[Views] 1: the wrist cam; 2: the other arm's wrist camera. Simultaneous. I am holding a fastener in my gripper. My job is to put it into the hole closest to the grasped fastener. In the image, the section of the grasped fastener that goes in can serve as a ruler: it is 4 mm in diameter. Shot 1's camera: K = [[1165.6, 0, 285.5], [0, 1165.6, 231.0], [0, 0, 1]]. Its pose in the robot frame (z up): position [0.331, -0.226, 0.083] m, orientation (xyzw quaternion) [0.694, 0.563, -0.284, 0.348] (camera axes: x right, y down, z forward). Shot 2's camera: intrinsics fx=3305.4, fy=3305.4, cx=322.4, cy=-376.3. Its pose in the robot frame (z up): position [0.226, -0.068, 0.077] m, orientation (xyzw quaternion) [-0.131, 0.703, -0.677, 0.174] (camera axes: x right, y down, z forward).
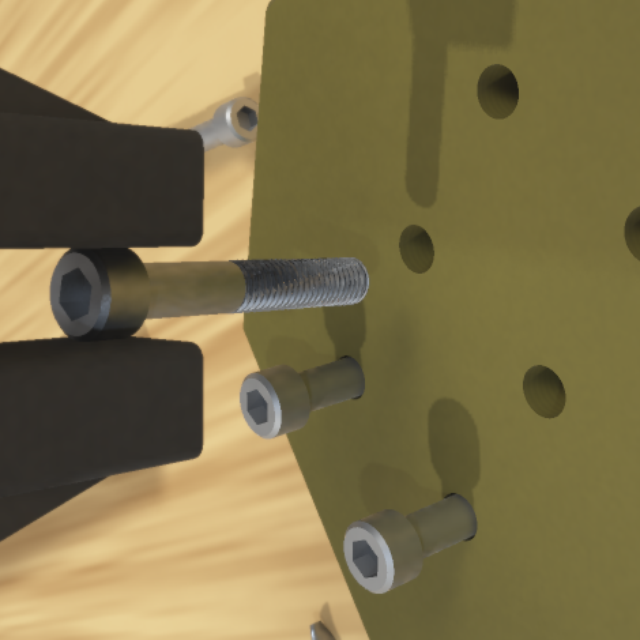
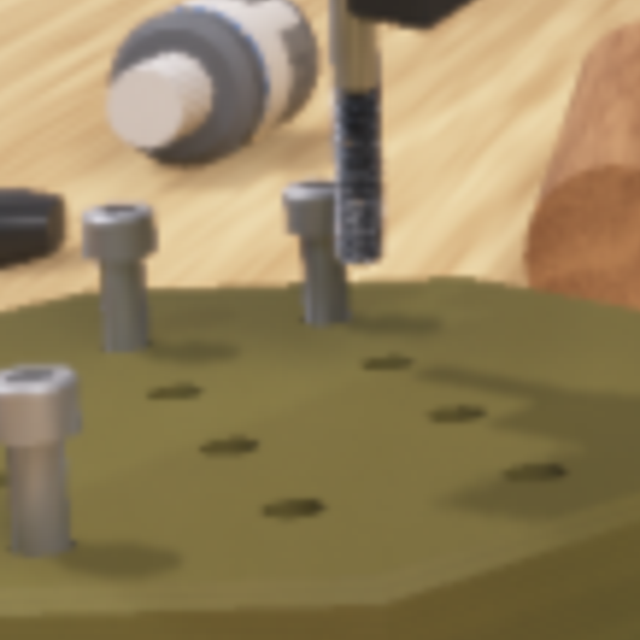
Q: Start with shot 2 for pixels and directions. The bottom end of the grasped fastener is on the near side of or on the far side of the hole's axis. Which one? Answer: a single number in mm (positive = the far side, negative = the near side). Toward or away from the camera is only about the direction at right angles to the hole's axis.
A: 0

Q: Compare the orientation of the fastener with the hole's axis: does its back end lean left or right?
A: right

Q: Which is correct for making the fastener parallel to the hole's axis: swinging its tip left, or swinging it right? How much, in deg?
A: right, 2°

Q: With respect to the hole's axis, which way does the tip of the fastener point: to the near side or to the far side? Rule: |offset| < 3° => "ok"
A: far side

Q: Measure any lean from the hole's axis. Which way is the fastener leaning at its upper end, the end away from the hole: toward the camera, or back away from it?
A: Toward the camera
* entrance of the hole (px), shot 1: [416, 249]
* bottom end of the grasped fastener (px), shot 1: [352, 280]
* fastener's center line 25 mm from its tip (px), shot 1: [119, 292]
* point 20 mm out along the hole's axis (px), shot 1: [231, 293]
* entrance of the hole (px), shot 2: [388, 363]
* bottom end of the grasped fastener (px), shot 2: [361, 256]
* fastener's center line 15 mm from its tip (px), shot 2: [355, 79]
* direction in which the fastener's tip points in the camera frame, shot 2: [0.03, 0.96, 0.27]
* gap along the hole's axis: 9 mm
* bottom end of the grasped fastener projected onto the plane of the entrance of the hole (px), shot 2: [368, 365]
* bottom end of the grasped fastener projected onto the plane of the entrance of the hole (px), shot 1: [426, 262]

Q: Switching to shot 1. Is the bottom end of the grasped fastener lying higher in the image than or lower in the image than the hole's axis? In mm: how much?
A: lower, 1 mm

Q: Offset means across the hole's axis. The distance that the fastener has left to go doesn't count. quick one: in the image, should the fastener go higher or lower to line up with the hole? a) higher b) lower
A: a

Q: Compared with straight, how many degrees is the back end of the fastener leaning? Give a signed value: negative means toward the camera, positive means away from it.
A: -13°

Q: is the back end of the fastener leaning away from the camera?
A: no
